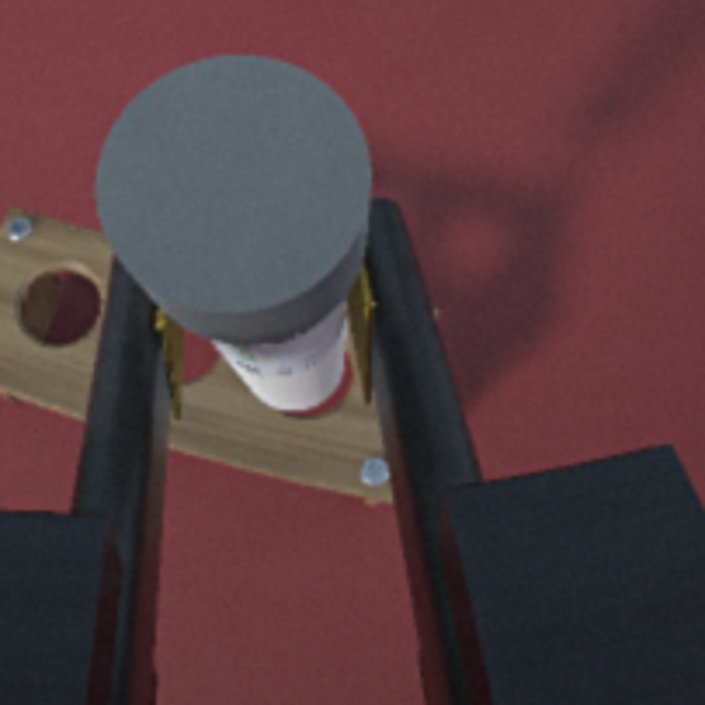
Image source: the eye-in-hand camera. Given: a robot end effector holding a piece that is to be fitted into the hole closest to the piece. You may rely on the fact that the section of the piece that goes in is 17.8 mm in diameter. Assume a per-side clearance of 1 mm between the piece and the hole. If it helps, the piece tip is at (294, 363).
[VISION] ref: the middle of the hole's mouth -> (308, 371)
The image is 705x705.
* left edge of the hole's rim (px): (263, 374)
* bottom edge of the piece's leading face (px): (296, 406)
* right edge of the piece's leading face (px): (338, 360)
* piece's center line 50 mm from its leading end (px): (275, 309)
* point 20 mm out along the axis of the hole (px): (307, 347)
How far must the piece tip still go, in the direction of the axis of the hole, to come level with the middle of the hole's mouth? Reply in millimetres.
Unclear when looking along the axis: about 30 to 51 mm. A side view would settle it.
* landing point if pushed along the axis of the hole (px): (298, 403)
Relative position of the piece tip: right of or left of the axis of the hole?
left
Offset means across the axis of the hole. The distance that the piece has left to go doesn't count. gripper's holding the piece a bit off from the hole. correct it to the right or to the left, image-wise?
to the right
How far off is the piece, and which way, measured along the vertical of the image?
7 mm toward the bottom
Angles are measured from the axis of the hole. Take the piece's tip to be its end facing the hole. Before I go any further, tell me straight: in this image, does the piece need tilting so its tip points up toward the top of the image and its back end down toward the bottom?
No
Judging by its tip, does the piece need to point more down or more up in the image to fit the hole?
down
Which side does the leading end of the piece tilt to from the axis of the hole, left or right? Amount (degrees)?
right, 2 degrees
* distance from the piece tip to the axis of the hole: 8 mm
